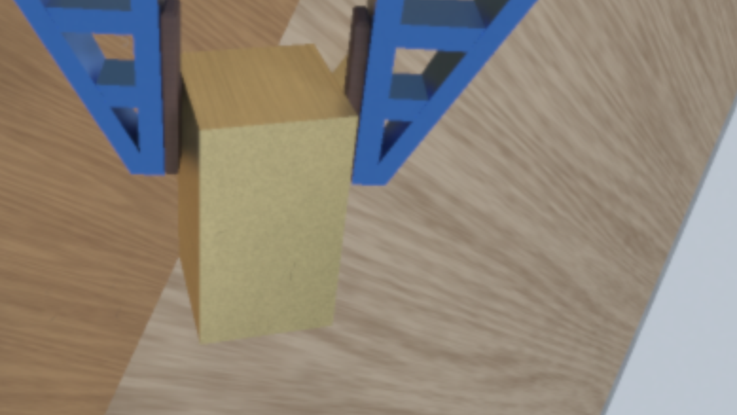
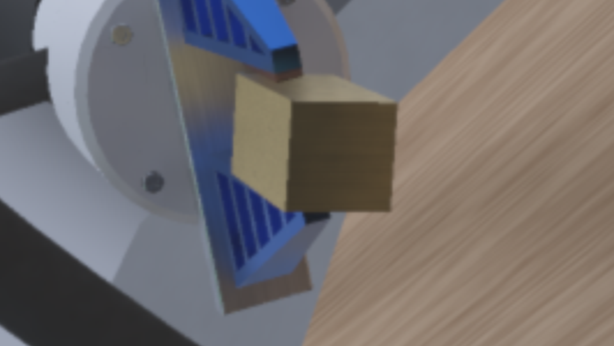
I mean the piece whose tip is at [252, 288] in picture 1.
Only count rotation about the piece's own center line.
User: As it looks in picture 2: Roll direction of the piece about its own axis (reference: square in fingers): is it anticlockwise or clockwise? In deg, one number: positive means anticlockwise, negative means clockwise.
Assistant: -15
